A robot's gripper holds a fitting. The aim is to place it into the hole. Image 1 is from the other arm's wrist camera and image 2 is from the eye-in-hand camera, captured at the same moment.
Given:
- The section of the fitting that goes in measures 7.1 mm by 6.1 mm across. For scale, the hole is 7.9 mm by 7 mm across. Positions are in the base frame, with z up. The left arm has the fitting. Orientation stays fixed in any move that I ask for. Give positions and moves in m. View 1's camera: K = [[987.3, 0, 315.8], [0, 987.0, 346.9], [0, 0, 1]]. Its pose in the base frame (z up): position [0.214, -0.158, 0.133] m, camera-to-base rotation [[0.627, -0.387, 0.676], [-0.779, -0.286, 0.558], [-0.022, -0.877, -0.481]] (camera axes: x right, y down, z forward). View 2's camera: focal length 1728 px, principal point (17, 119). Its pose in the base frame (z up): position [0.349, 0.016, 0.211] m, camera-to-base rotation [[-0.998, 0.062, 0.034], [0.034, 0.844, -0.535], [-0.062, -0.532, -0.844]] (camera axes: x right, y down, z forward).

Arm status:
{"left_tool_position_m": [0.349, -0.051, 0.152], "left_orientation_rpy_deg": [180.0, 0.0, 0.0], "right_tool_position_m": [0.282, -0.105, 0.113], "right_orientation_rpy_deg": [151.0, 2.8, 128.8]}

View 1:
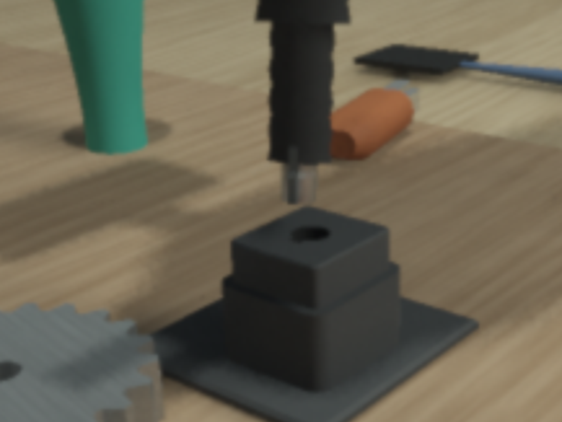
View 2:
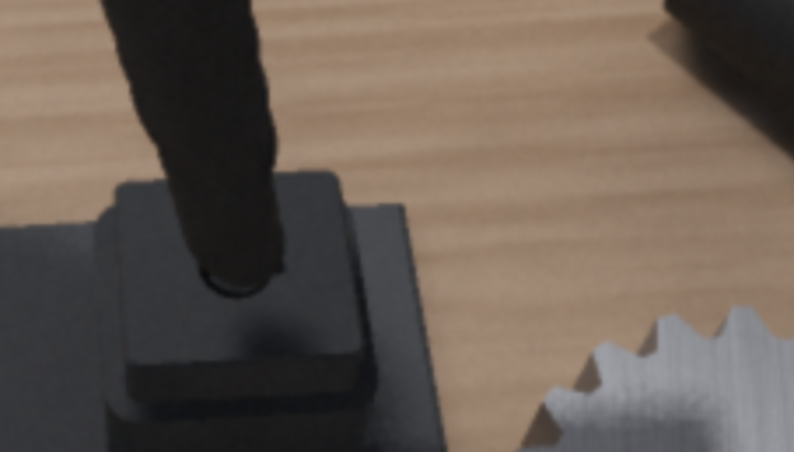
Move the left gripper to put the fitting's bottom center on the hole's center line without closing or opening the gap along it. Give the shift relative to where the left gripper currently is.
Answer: [0.000, -0.003, 0.000]
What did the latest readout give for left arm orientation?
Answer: [180.0, 0.0, 0.0]
